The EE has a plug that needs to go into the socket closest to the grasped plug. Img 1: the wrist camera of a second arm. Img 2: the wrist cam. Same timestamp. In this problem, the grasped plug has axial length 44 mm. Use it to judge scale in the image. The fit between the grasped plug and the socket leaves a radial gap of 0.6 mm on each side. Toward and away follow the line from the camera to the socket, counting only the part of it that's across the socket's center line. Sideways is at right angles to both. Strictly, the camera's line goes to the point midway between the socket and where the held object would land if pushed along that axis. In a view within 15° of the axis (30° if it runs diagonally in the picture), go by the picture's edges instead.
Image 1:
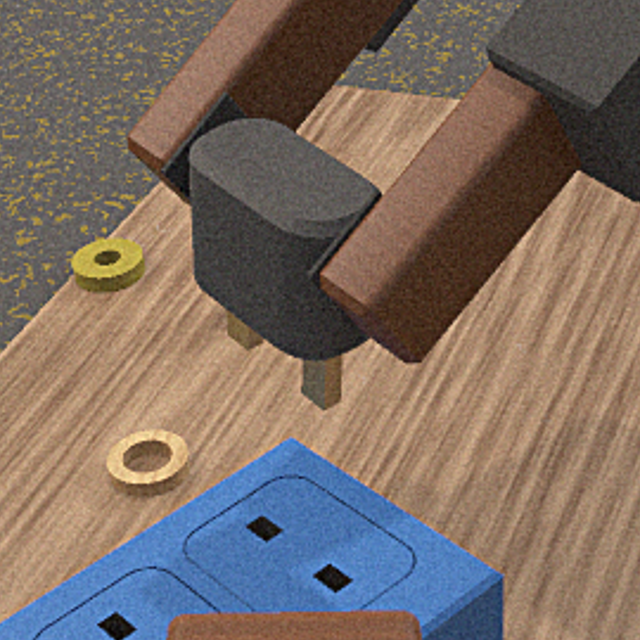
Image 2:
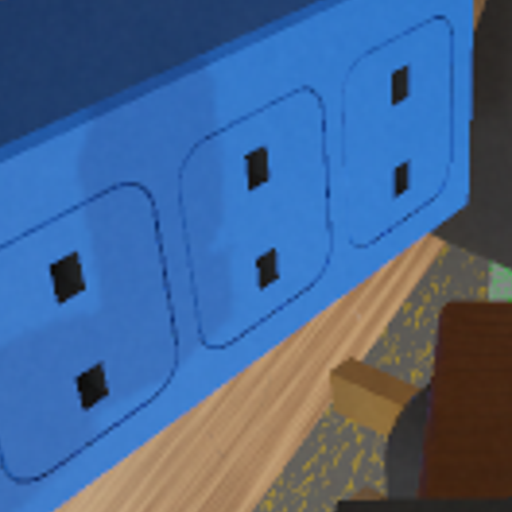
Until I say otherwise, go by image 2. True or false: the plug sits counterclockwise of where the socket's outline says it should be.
False.

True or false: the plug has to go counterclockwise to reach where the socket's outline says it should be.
True.

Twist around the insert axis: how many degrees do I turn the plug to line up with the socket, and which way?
2°, counterclockwise

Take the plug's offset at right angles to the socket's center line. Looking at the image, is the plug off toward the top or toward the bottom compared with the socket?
It's off toward the top of the image.

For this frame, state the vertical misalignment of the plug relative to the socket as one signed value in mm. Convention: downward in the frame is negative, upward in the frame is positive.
+4.6 mm

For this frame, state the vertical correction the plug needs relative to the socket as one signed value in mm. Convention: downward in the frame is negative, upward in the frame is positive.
-4.6 mm

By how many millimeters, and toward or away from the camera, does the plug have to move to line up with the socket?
3.0 mm away from the camera.

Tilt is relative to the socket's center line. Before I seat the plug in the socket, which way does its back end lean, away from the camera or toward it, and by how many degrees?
Toward the camera, by 7 degrees.

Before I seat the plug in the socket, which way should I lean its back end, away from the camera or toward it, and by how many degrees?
Away from the camera, by 7 degrees.

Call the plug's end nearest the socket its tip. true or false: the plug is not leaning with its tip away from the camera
false
